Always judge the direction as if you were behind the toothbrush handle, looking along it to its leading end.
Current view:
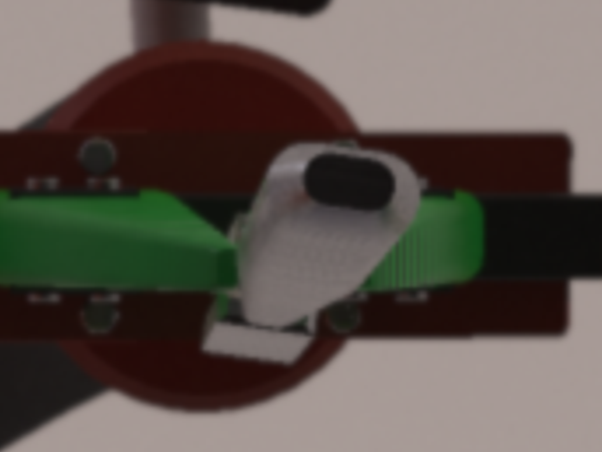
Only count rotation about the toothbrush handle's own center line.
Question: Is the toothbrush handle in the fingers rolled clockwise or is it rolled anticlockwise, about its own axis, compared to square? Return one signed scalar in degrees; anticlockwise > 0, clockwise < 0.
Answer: 8
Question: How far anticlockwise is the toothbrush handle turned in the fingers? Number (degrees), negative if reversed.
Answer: 8
